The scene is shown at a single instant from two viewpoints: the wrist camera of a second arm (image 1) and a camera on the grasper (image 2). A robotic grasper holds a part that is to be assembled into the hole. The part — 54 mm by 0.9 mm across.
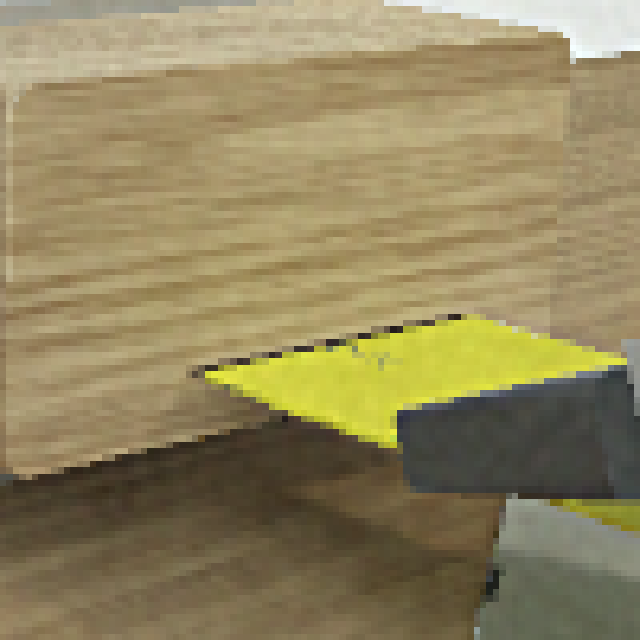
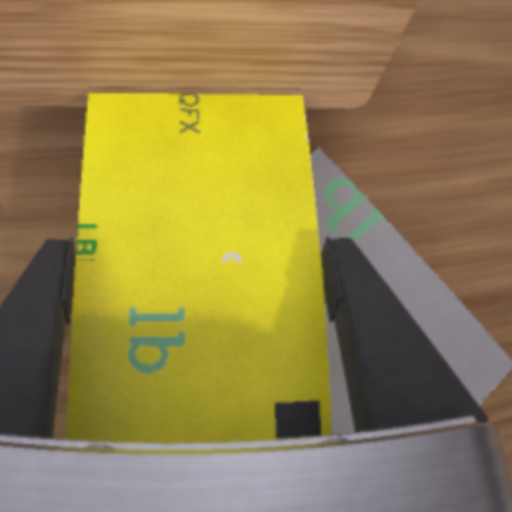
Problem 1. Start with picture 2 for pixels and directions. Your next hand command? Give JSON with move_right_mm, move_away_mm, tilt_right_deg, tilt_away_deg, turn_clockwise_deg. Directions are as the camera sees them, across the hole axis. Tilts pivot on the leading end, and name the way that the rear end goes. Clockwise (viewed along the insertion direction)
{"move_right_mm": 0.0, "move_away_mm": 0.0, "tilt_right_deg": 0, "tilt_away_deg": 0, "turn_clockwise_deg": 0}
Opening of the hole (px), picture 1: (333, 343)
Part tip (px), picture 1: (343, 346)
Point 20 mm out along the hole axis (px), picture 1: (438, 376)
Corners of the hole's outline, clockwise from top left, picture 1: (195, 367), (459, 313), (459, 320), (194, 376)
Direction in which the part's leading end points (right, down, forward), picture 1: [-0.64, -0.23, 0.74]
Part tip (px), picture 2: (196, 94)
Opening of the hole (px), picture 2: (196, 87)
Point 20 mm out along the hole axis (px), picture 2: (197, 159)
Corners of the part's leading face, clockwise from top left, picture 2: (94, 92), (297, 94), (296, 96), (94, 94)
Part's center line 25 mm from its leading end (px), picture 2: (198, 186)
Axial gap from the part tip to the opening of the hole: 2 mm
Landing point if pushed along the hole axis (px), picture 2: (196, 87)
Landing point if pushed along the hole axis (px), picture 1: (333, 343)
